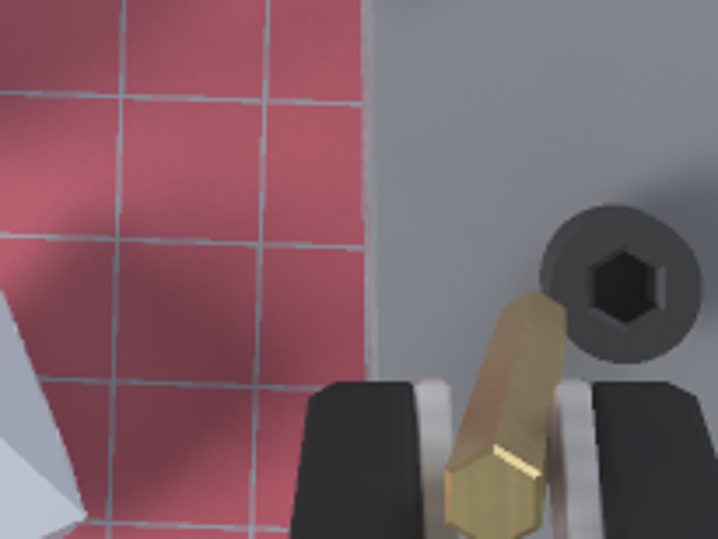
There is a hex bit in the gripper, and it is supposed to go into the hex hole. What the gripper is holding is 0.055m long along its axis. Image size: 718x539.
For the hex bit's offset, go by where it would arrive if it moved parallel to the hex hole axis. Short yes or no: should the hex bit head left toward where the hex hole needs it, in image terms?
No

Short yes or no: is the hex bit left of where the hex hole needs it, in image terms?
Yes

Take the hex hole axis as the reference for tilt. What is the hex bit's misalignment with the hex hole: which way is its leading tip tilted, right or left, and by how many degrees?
Right, 8.5 degrees

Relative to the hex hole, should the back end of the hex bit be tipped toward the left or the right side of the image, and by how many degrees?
Toward the right side, 8.5 degrees

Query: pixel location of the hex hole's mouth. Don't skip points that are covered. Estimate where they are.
(626, 289)

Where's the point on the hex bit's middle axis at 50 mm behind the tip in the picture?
(498, 478)

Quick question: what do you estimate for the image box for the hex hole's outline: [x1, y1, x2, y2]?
[594, 254, 658, 323]

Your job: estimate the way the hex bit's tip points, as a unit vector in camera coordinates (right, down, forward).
[0.19, -0.04, 0.98]

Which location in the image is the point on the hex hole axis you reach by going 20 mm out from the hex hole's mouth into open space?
(669, 327)

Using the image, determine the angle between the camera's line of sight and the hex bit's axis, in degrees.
8.8°

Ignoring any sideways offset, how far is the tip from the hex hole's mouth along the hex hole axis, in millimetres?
Hard to tell when looking along the axis: probably 4 to 23 mm. A look from the side would help.

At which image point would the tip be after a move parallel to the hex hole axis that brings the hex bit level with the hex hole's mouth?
(505, 286)

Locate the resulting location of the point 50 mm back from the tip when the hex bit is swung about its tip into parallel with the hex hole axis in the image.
(651, 482)

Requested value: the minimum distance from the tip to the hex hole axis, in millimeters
9.7 mm
